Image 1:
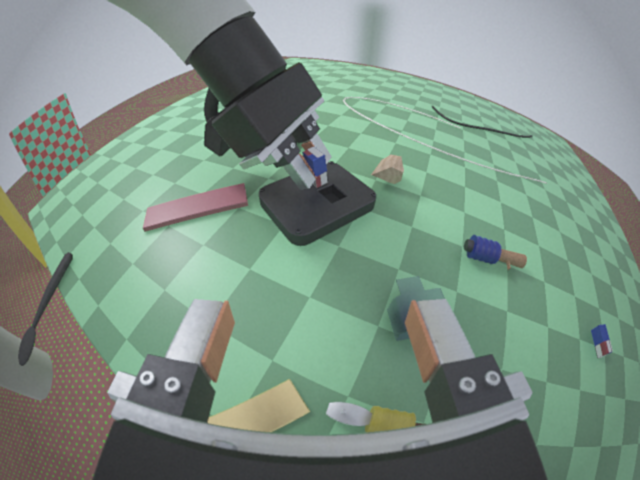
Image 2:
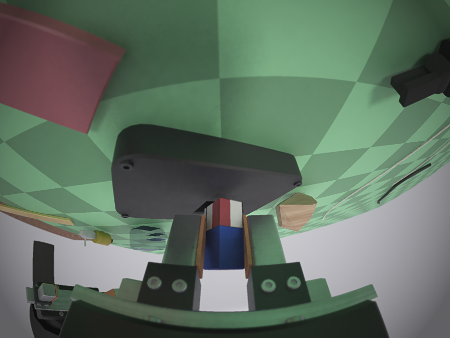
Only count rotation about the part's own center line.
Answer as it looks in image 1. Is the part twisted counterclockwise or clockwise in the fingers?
Clockwise
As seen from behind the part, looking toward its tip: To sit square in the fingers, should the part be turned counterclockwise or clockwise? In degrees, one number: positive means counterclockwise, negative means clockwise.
29
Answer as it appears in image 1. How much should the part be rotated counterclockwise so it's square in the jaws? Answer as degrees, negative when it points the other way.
29
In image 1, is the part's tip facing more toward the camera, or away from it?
Away
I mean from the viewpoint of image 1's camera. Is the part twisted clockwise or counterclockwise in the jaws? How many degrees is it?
Clockwise, 29°
